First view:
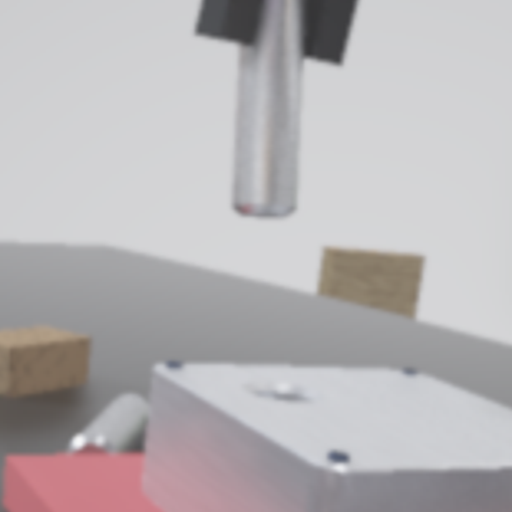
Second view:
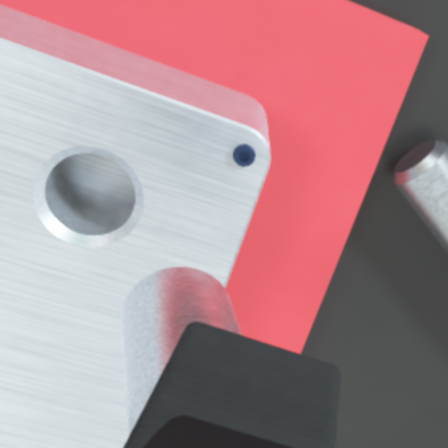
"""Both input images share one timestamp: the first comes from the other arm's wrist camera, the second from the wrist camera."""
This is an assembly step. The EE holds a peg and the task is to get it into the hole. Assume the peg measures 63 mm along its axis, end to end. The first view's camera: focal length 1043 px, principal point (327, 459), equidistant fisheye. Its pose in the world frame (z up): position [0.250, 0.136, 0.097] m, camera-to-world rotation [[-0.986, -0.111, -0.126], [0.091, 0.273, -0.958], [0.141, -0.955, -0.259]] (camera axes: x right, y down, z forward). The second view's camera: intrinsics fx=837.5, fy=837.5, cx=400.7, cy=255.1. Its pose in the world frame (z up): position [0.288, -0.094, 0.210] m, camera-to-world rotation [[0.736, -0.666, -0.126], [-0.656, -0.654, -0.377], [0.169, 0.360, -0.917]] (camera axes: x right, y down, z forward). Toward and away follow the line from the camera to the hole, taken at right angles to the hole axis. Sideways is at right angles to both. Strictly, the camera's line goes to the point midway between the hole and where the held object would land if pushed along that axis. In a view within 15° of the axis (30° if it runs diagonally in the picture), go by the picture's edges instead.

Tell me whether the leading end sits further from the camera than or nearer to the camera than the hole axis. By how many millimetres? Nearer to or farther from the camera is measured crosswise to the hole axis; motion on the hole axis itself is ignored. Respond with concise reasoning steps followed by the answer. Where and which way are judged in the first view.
The first view: leading end at (263, 215), hole at (284, 392)
The second view: leading end at (176, 310), hole at (89, 197)
Let g be the gap along the axis, d the offset away from the first view's camera, and s the offset to the right in the first view
s ≈ -10.7 mm
In the first view it looks 43.3 mm out along the axis: 0.98 g + 0.2 d = 43.3
In the second view it looks 19.4 mm across the axis (right is positive): 0.96 d - 0.3 s = 19.4
Solving: g = 40.7 mm, d = 16.9 mm
So: 16.9 mm further
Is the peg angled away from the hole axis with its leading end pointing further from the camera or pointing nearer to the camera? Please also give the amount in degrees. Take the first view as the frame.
7 degrees nearer
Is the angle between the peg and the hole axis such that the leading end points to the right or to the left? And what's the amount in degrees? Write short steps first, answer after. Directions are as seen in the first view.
Leading end at (263, 215)
50 mm back along its center line: (272, 24)
If it were straight, that would be at (291, 20)
The difference has a component of 19.4 px to the left
At about 4.0 px/mm, that's 19.4 / 4.0 = 4.8 mm
Its rear end leans asin(4.8 / 50) = 6° that way, so its leading end points to the right
So: 6 degrees right
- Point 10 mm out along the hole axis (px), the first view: (289, 351)
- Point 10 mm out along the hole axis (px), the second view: (79, 214)
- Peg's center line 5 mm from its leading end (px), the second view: (179, 325)
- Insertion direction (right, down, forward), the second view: [-0.17, -0.36, 0.92]
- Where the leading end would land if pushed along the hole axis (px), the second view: (192, 224)
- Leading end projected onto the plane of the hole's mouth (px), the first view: (242, 373)
